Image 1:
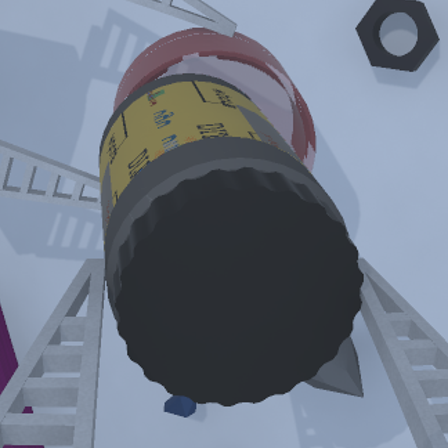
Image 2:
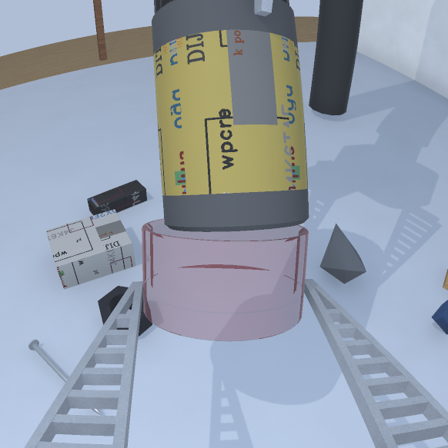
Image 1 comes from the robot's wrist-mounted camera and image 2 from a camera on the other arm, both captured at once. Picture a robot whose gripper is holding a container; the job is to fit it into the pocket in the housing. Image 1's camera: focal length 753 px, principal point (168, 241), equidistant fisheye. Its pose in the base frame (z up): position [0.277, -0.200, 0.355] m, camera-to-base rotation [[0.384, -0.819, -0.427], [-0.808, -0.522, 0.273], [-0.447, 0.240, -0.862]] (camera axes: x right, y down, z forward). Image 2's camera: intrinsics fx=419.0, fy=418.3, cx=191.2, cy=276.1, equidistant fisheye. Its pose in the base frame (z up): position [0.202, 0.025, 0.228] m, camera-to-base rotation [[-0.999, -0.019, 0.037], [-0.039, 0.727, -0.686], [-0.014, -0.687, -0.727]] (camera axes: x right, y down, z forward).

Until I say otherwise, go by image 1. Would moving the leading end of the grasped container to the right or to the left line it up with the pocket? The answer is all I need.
Right

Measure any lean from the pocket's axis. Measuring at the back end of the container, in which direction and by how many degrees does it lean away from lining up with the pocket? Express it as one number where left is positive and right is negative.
-5°

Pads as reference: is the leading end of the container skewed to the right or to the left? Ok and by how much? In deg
4 deg left

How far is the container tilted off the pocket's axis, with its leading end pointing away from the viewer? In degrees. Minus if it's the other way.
2

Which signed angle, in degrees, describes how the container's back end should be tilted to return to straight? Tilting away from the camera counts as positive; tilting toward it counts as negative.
+2°
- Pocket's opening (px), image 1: (213, 152)
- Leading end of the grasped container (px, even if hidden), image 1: (185, 156)
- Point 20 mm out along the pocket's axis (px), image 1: (219, 173)
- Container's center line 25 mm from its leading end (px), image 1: (195, 181)
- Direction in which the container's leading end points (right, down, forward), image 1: [-0.10, -0.43, 0.90]
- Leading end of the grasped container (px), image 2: (236, 223)
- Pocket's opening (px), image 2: (225, 225)
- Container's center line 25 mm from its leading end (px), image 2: (233, 165)
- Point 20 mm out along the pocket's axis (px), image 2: (226, 182)
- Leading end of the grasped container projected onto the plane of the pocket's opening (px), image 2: (236, 229)
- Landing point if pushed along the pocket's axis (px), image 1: (185, 154)
